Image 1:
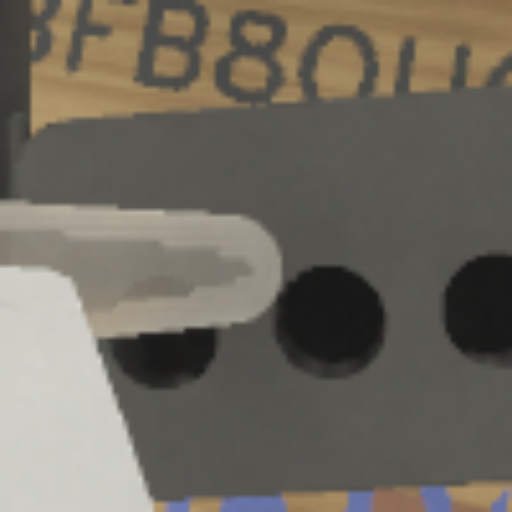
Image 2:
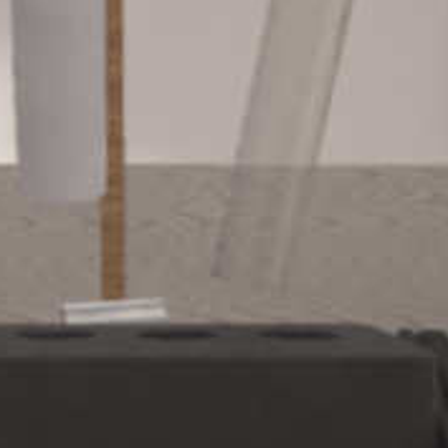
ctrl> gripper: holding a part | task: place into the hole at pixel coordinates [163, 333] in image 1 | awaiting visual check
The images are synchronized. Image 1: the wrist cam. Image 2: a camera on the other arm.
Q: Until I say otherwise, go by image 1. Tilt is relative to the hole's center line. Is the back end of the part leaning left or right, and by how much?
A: Left, 12°

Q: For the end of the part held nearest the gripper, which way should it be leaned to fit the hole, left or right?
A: right

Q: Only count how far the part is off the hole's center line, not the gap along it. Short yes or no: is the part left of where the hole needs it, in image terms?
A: No

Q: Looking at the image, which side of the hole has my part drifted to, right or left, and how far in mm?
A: Right, 7 mm

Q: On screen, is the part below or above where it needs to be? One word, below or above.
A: above

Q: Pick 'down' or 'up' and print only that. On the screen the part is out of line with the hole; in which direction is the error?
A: up
